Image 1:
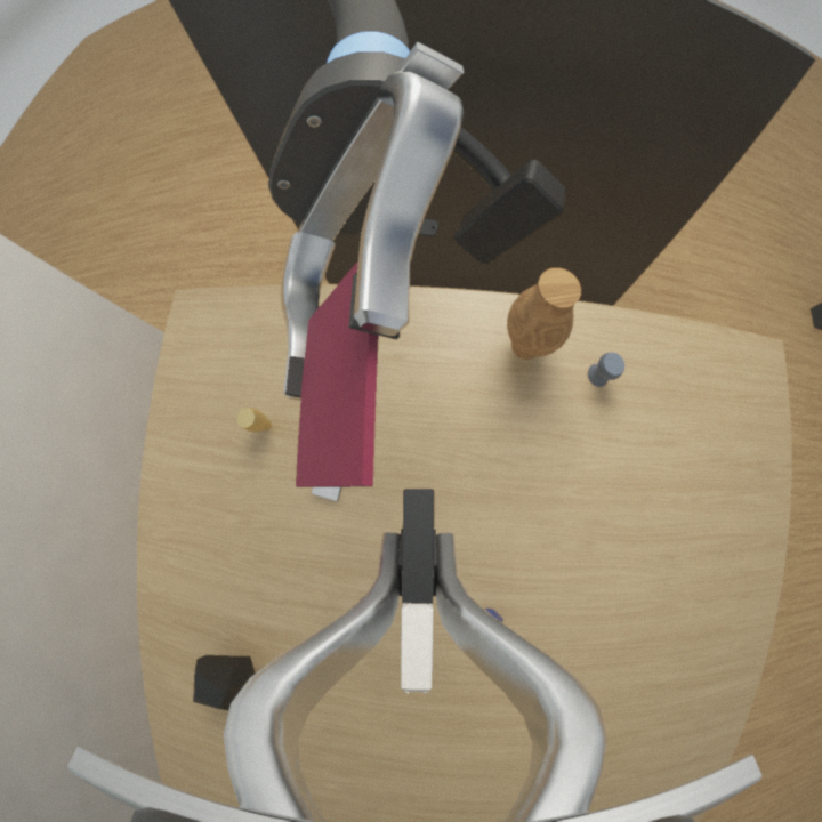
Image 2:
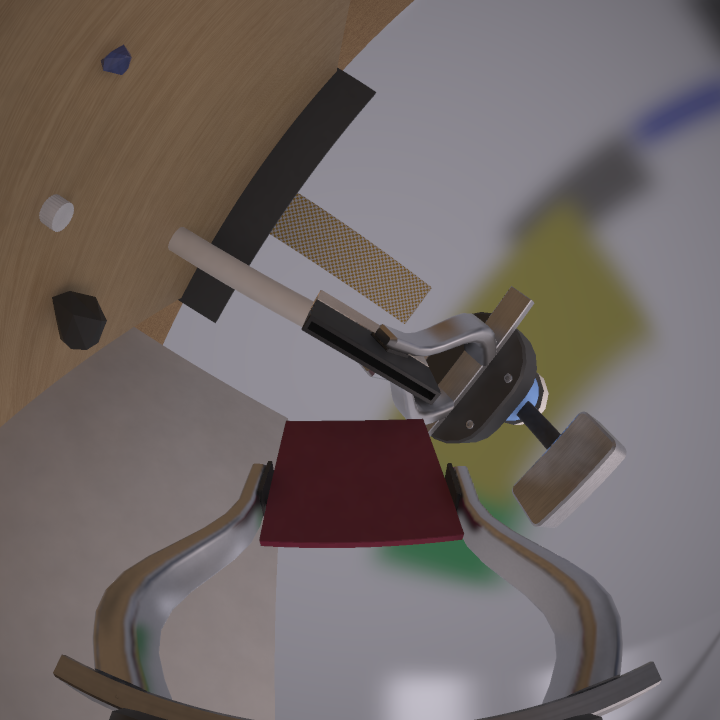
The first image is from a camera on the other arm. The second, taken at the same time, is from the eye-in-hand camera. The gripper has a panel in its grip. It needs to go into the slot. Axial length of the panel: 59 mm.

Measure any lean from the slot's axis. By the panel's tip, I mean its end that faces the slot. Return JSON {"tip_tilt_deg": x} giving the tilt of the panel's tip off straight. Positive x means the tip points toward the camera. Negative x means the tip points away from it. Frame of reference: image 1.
{"tip_tilt_deg": -2}
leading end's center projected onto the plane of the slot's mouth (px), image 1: [325, 490]
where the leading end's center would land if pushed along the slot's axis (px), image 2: [354, 421]

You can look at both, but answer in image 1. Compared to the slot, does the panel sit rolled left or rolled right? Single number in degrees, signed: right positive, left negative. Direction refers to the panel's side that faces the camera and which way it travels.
32
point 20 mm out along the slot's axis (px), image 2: [378, 388]
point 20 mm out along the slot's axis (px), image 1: [419, 424]
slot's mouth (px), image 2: [374, 363]
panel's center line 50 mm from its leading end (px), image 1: [336, 314]
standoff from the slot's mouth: 0.9 mm
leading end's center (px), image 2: [354, 422]
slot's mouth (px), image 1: [418, 493]
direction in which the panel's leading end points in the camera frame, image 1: [-0.02, 0.98, -0.20]
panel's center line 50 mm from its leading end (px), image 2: [361, 519]
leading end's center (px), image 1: [325, 487]

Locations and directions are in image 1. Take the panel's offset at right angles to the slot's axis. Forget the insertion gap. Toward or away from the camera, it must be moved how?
Away from the camera

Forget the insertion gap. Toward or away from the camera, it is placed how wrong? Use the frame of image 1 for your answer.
Too much toward the camera

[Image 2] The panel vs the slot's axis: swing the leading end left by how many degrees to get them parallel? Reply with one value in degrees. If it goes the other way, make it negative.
-1
